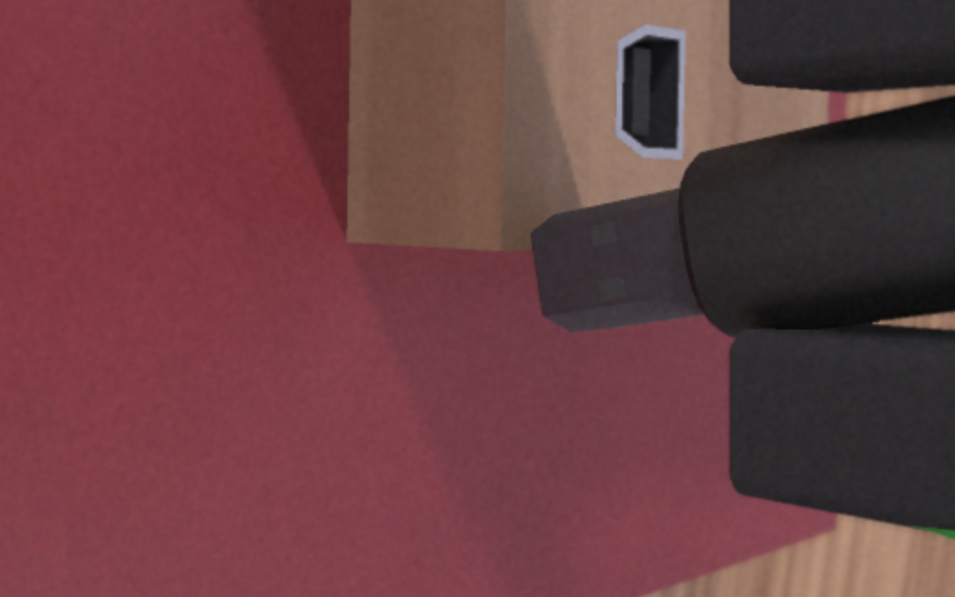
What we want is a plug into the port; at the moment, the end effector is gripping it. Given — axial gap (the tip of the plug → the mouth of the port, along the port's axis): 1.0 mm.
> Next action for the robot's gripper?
Swing the plug's tail end 12° toward the bottom of the picture and 2° to the near side, pivoting on its tip. Move the plug 13 mm toward the top of the picture and 12 mm to the far side. Then slide it straight in.
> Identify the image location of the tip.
(565, 273)
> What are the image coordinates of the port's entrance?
(650, 91)
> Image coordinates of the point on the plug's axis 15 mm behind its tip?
(771, 237)
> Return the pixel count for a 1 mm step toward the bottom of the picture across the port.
13.6
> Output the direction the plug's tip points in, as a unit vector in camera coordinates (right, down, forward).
[-0.72, 0.18, 0.67]
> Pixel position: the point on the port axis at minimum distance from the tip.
(663, 91)
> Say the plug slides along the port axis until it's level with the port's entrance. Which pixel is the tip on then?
(552, 272)
